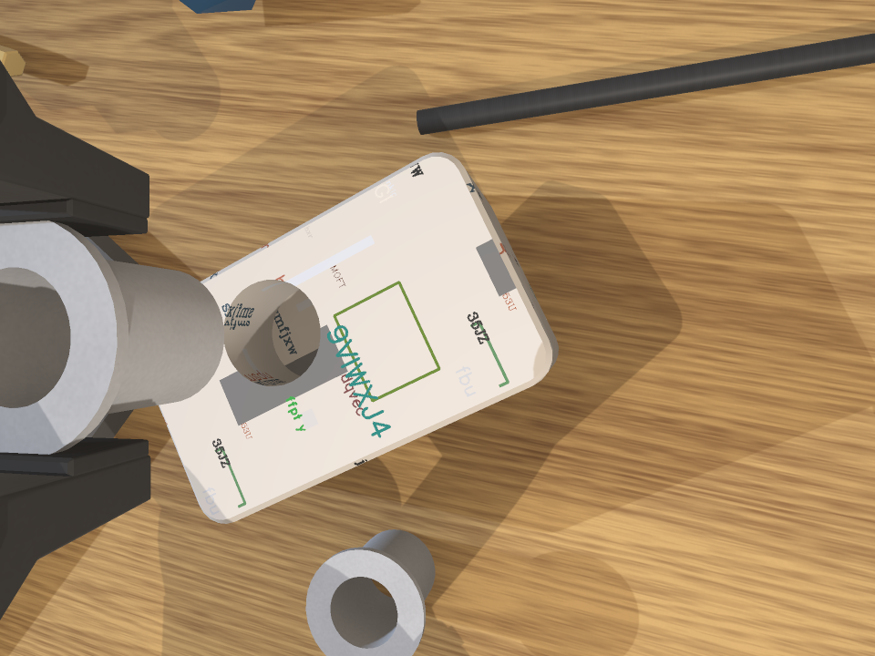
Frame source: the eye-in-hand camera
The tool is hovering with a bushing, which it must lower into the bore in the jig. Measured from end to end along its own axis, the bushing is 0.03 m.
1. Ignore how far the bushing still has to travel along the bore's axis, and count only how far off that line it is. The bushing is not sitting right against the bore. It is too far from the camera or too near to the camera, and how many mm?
Too near to the camera, by 0.8 mm.
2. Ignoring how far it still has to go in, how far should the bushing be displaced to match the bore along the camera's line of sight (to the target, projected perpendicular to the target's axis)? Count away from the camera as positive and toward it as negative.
+0.8 mm
